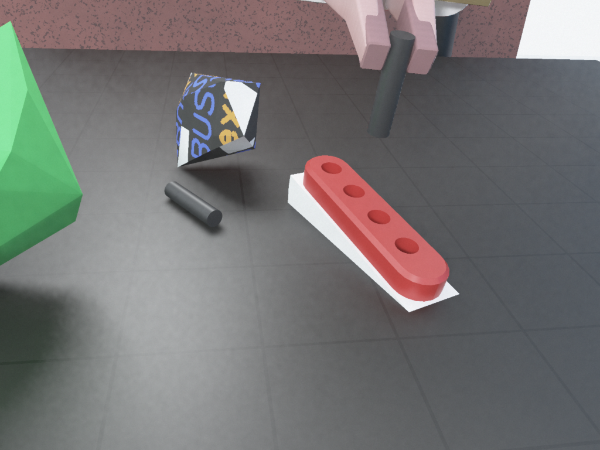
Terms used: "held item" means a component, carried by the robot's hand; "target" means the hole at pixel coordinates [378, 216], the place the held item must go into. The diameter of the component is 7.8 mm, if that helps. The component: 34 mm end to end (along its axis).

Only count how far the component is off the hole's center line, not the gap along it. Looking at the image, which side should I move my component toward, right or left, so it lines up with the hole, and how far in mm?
Right, 8 mm
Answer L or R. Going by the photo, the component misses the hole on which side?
L
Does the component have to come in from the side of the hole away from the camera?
No
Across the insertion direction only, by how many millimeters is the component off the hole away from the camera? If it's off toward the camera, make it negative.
-4 mm
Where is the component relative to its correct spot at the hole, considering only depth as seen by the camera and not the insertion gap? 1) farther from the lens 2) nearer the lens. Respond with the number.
2
